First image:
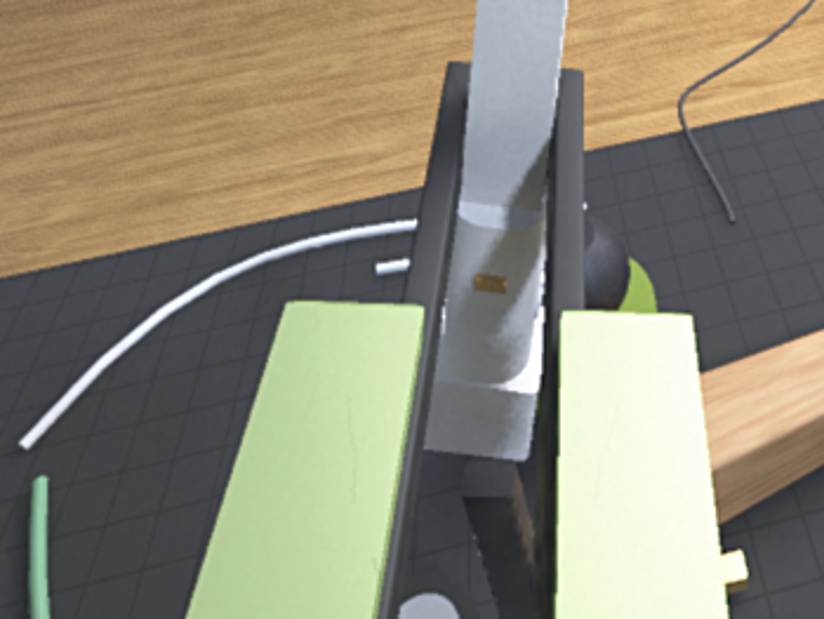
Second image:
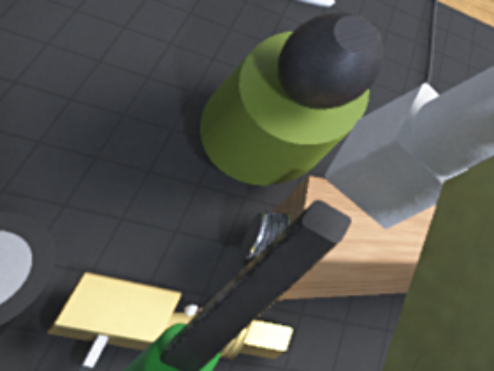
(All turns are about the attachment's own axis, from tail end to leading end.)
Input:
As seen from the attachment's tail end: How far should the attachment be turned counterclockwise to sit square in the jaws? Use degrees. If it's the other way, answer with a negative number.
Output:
5

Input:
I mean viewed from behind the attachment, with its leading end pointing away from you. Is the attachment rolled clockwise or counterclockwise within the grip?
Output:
clockwise

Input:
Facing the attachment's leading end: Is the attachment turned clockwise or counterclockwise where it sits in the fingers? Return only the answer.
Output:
counterclockwise

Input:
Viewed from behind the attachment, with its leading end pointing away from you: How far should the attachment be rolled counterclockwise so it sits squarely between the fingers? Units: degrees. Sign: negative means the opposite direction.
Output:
5
